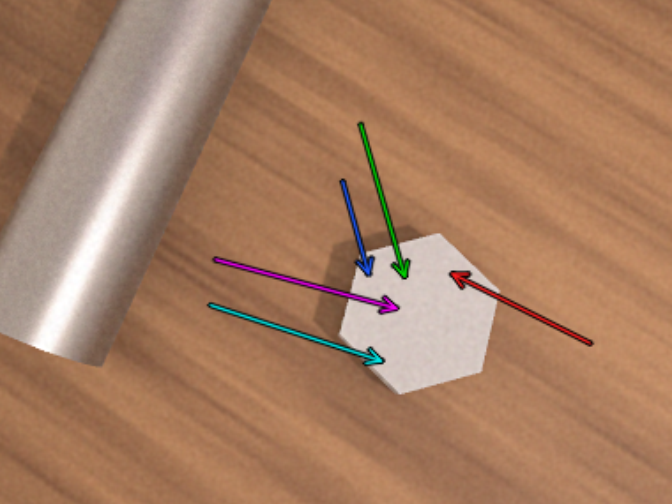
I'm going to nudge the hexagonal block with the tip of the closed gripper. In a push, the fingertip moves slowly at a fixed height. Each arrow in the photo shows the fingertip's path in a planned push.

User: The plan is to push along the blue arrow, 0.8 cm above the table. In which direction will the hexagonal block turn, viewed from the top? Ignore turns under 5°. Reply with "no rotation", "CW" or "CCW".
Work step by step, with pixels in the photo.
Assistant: The push goes from (342, 181) to (368, 273).
In the photo, it goes mostly down.
The center of mass is at (416, 314).
The push's line passes left of the center of mass.
Pushing down, left of the center of mass, turns it counterclockwise.
Answer: CCW
